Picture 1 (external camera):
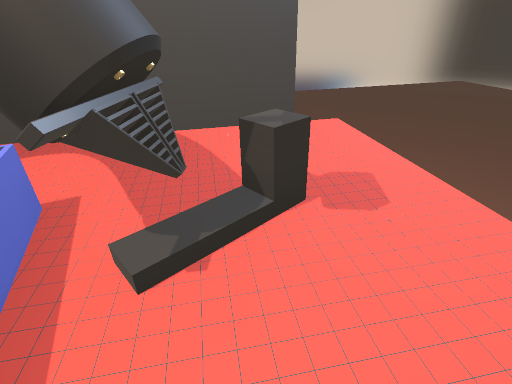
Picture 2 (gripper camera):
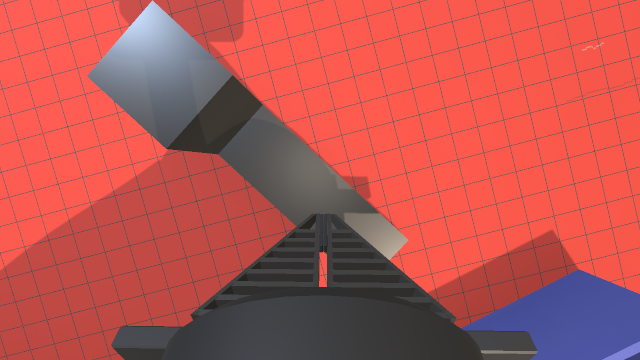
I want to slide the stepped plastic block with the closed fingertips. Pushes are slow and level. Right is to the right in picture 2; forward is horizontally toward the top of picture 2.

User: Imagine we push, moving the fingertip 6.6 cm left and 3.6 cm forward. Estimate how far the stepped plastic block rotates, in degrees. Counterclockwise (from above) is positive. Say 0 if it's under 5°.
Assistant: -14
